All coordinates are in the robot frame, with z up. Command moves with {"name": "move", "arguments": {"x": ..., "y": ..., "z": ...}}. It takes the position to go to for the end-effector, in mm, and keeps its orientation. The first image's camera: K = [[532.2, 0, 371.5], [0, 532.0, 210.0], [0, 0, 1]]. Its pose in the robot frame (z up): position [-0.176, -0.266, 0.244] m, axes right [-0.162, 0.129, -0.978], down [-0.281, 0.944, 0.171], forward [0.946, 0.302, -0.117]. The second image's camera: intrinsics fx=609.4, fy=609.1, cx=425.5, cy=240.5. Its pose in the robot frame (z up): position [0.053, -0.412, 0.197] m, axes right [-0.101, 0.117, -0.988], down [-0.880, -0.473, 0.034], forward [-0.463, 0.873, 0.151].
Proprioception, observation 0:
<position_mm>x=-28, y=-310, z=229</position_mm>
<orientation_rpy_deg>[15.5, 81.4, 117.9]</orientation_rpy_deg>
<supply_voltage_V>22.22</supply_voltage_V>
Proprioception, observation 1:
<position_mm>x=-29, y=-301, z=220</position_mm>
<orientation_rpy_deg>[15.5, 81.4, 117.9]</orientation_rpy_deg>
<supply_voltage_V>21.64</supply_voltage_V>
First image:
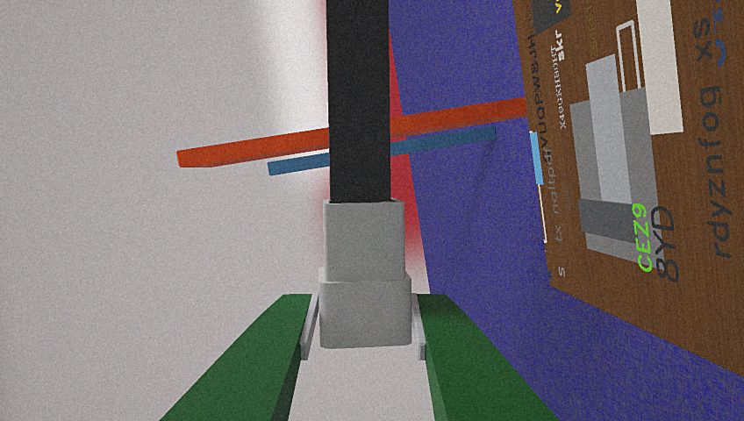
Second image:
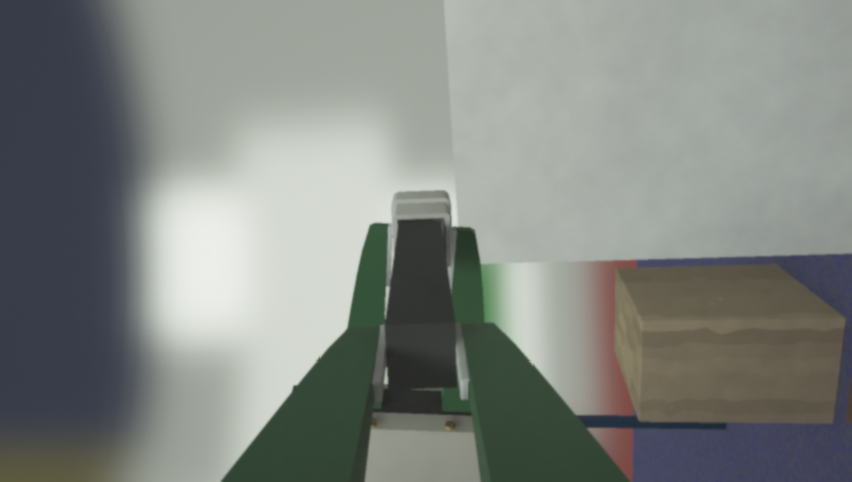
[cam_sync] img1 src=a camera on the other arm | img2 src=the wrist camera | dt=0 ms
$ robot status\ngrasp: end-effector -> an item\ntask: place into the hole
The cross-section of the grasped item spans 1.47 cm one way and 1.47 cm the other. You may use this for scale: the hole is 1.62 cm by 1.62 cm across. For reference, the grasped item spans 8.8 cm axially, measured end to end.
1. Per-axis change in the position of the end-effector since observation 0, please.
x=-1, y=9, z=-9

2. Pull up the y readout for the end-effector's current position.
-301 mm
